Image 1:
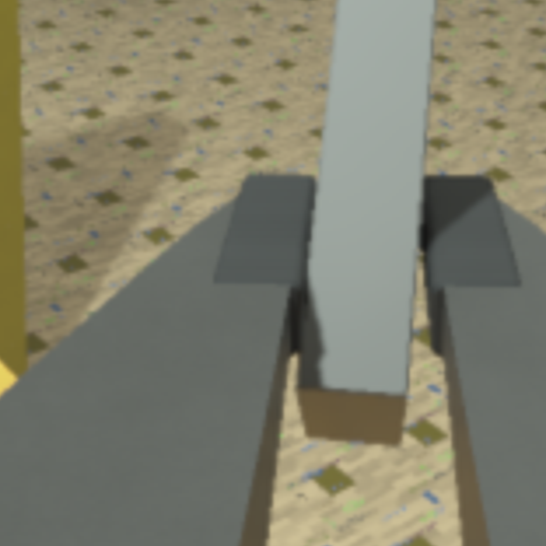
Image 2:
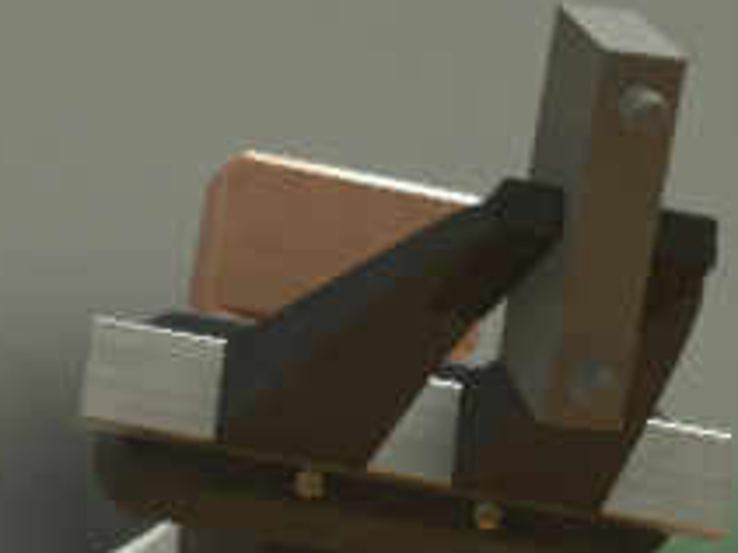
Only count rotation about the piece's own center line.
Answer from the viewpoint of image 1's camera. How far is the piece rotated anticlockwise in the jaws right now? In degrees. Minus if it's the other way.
-5
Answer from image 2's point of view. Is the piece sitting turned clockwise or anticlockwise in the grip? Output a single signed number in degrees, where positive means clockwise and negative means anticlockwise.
-5
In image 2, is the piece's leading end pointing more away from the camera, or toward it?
Toward
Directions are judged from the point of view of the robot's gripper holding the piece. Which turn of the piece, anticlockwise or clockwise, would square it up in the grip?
Anticlockwise
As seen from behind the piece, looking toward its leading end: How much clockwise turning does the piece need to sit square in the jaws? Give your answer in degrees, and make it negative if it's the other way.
-5
